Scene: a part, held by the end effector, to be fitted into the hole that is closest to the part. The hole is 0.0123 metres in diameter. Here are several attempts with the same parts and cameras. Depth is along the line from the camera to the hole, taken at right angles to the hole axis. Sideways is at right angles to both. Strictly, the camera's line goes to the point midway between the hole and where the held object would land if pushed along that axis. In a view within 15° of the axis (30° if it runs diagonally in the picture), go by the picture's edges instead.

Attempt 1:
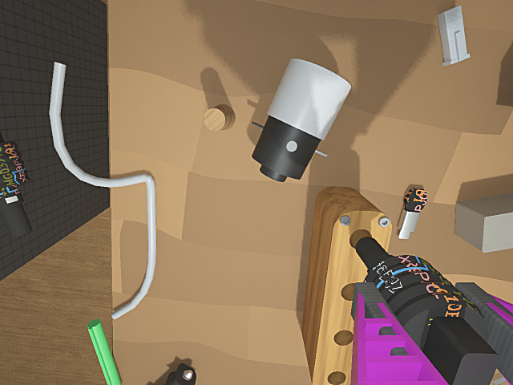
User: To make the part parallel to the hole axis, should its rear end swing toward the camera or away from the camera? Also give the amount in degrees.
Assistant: 0°
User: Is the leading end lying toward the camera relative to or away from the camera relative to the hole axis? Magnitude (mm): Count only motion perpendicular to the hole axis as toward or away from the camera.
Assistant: 0.0 mm
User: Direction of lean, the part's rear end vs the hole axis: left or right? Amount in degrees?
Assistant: 0°
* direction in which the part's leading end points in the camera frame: [0.00, -0.31, 0.95]

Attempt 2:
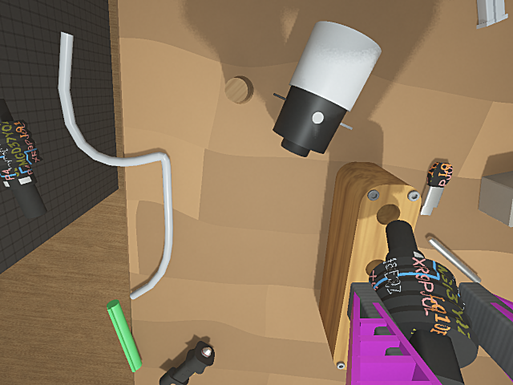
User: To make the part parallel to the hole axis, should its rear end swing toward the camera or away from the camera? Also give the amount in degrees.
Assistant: away, 4°
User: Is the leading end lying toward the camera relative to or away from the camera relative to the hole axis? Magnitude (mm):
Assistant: away, 2.0 mm
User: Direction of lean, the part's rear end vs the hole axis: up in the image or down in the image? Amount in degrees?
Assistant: down, 21°
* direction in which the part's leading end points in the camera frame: [0.29, -0.54, 0.79]

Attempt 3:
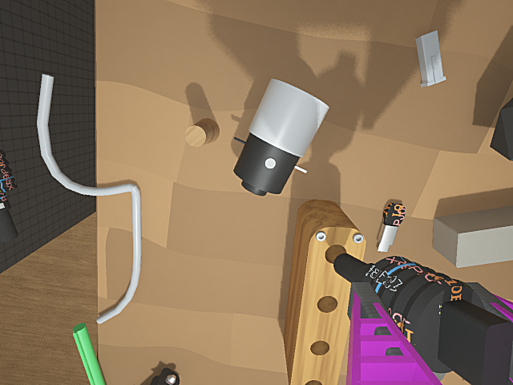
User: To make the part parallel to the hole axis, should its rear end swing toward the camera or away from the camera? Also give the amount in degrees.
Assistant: away, 3°
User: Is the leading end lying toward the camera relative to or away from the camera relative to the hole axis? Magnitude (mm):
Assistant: toward, 1.3 mm
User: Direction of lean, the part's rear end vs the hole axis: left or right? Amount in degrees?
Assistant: right, 19°
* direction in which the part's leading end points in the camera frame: [-0.25, -0.09, 0.96]

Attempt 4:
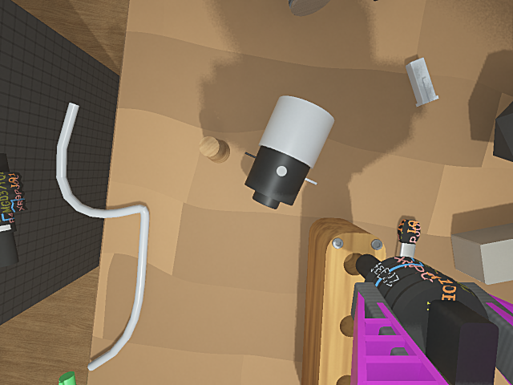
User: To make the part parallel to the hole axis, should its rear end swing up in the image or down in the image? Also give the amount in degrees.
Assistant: down, 1°
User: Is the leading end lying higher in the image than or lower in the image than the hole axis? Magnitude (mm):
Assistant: higher, 0.4 mm
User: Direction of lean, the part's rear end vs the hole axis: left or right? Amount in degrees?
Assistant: left, 1°
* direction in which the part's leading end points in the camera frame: [0.01, -0.07, 1.00]

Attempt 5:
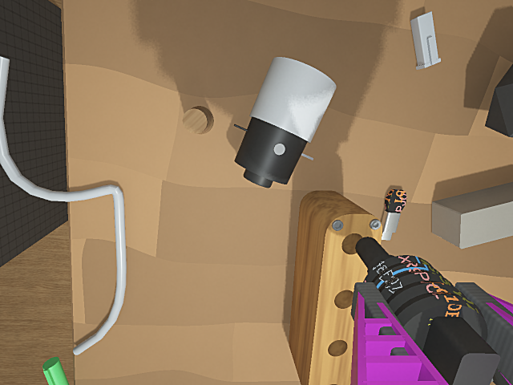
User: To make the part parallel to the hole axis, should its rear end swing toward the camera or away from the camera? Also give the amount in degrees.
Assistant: away, 5°
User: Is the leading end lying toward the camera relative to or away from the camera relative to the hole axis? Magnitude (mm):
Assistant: away, 4.3 mm
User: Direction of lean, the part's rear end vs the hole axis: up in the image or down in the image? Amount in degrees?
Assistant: down, 7°
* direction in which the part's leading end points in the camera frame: [0.00, -0.31, 0.95]

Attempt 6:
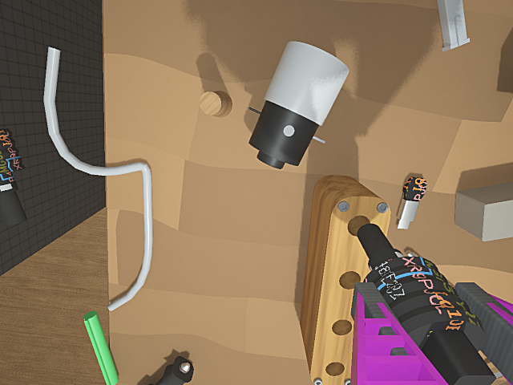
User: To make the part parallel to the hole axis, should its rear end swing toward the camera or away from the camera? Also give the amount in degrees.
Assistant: toward, 9°
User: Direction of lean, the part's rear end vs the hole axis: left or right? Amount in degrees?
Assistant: left, 8°
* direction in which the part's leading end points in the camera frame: [0.00, -0.49, 0.87]

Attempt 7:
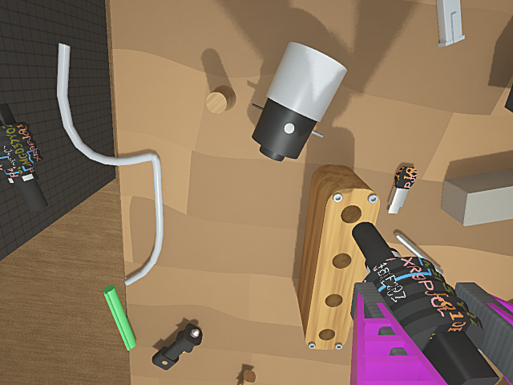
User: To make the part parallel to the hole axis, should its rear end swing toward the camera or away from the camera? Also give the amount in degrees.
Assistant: toward, 8°
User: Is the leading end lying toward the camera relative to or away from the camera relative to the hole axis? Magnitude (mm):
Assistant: toward, 5.4 mm
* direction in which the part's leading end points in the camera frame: [-0.07, -0.52, 0.85]

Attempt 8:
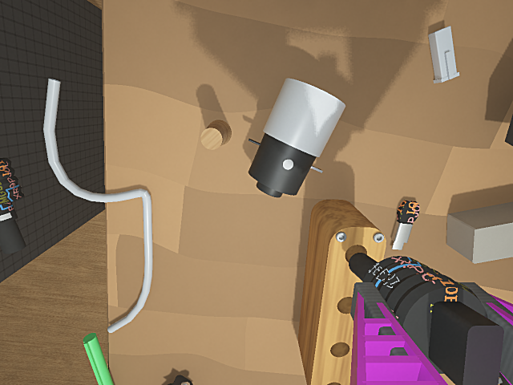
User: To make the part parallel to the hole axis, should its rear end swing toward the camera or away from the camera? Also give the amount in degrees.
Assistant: away, 9°
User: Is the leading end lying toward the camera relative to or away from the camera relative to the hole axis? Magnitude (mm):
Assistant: toward, 1.5 mm
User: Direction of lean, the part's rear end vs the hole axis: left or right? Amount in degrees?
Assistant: right, 9°
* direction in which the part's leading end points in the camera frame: [-0.06, -0.09, 0.99]
